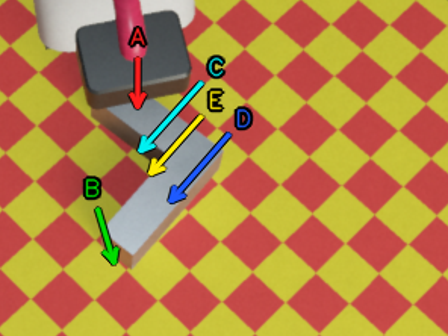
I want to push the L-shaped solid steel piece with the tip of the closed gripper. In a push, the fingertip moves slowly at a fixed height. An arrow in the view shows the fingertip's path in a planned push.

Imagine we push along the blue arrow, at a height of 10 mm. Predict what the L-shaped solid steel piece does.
It slides, and turns clockwise by about 35° (seen from above).
